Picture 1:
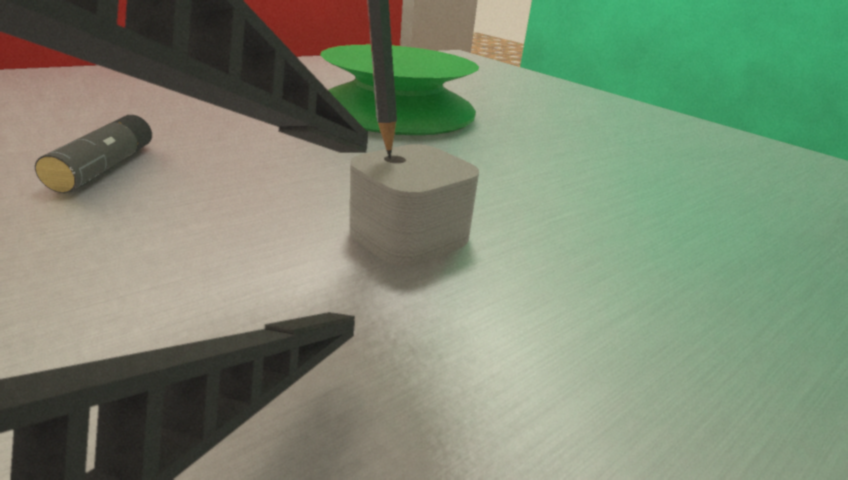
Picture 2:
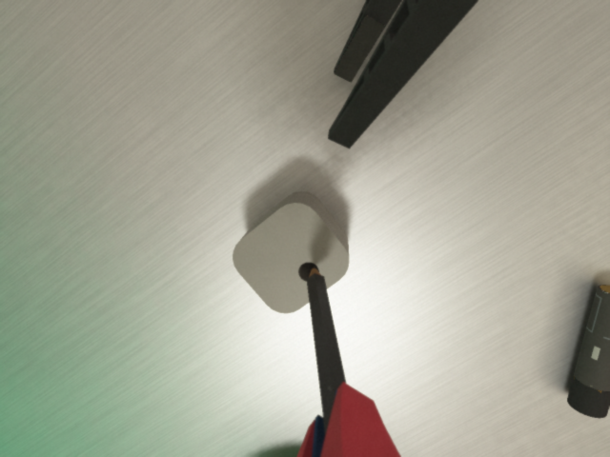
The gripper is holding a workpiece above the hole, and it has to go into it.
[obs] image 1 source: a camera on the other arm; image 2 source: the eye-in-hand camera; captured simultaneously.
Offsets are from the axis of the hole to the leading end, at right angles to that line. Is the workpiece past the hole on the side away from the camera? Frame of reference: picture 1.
No

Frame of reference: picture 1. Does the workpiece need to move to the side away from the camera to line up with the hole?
Yes

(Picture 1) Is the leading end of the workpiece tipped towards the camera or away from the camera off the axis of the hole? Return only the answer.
towards

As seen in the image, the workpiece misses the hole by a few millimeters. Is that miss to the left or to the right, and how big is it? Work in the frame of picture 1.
To the left, 2.2 mm
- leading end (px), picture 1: (389, 158)
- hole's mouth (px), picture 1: (395, 159)
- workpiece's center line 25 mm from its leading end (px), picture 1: (385, 96)
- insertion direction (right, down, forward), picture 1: [-0.09, 0.86, 0.50]
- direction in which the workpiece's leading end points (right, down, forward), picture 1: [0.04, 0.91, 0.42]
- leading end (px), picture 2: (313, 267)
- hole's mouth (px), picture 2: (308, 272)
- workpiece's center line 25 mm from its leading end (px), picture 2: (317, 292)
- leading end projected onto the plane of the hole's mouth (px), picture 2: (313, 266)
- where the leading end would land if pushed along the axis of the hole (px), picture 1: (389, 161)
